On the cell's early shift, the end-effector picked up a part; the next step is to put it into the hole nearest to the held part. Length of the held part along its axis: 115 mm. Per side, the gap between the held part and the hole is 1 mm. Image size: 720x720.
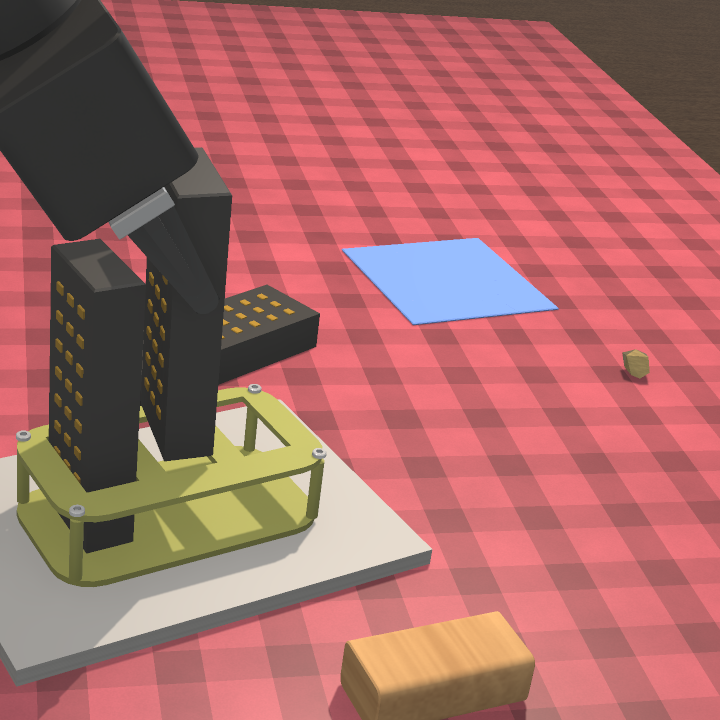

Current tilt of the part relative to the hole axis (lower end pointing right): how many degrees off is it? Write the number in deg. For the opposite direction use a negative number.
0
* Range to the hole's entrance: 57.8 cm
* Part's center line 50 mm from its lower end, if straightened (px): (183, 320)
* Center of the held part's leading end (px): (176, 430)

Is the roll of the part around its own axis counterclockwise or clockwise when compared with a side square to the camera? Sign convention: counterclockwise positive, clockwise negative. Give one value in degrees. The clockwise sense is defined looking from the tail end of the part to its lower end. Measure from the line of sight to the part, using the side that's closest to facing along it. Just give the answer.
16

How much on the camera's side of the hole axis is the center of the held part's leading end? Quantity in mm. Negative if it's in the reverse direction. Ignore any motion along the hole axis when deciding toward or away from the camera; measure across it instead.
-1
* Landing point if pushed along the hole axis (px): (175, 440)

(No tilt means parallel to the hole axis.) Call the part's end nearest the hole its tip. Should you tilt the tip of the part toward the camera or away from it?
toward

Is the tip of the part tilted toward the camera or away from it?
away

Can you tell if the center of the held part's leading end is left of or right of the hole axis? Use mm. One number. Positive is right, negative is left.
2

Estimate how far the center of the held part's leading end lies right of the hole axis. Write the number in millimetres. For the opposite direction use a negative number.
2
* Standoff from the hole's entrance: 5 mm
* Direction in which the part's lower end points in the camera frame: [-0.11, 0.84, 0.53]
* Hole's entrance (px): (169, 441)

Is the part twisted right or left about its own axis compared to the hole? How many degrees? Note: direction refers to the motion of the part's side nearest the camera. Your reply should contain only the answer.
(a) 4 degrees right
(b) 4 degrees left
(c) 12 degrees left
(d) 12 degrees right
c

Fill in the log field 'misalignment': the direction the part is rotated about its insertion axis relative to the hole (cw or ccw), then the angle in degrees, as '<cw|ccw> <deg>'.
cw 12
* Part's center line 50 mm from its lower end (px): (182, 324)
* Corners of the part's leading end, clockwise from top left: (143, 406), (186, 402), (210, 456), (165, 461)
